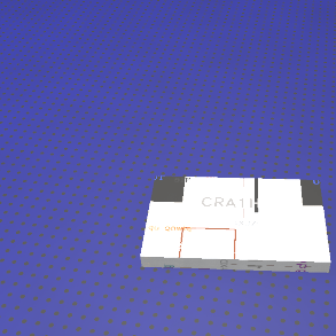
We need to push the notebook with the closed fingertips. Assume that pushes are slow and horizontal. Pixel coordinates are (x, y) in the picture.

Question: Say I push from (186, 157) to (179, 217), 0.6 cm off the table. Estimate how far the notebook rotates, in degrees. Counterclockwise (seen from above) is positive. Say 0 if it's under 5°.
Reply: 25

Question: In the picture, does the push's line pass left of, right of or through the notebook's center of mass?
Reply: Left of it

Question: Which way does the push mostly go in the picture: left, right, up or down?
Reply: down
